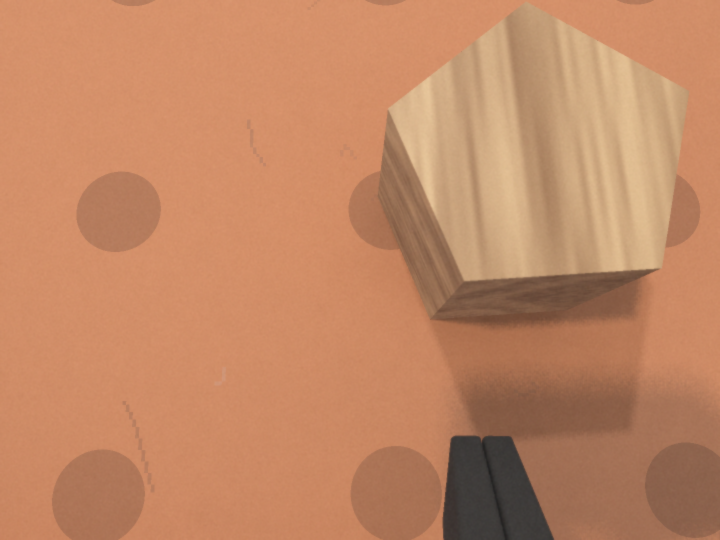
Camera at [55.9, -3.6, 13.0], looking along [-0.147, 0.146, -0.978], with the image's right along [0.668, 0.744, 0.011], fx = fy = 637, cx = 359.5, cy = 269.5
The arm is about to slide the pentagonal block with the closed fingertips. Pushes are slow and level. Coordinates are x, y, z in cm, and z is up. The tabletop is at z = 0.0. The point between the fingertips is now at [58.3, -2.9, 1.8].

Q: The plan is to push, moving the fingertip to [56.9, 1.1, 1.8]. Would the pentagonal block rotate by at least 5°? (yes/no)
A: yes

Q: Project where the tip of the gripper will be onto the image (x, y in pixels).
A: [580, 268]

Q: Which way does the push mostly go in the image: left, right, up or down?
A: up
